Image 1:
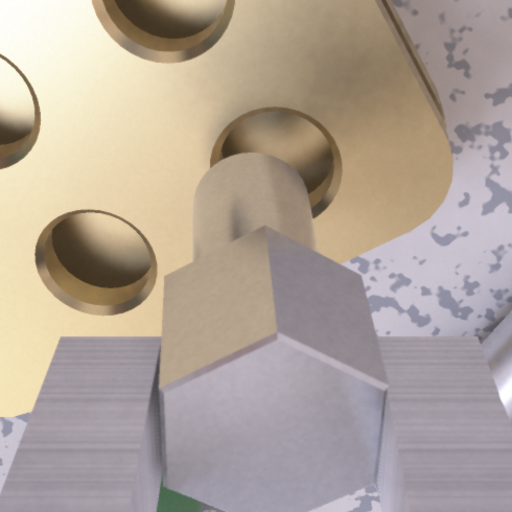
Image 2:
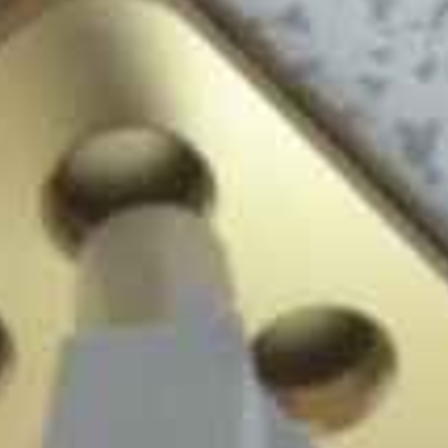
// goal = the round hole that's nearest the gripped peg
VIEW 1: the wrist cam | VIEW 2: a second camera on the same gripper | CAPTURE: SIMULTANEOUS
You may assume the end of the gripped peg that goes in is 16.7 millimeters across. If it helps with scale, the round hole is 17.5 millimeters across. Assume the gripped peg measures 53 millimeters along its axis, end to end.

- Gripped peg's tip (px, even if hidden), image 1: [250, 202]
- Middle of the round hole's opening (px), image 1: [275, 170]
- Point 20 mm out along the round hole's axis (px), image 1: [268, 235]
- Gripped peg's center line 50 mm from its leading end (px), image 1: [271, 422]
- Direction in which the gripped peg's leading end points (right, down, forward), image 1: [-0.06, -0.60, 0.80]
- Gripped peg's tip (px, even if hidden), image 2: [152, 270]
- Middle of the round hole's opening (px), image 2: [130, 203]
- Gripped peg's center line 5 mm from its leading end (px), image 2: [154, 298]
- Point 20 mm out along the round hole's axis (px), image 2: [140, 332]
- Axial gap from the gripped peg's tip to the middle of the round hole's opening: 8 mm
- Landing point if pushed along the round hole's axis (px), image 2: [148, 224]
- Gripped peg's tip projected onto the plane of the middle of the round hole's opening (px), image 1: [254, 178]

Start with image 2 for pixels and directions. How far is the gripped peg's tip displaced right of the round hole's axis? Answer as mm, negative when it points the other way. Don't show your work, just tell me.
2

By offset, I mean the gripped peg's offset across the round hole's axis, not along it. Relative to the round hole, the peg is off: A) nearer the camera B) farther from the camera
B

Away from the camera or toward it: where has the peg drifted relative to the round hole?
Away from it

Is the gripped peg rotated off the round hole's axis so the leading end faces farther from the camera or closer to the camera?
Farther

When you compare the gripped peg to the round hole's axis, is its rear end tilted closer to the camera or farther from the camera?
Closer
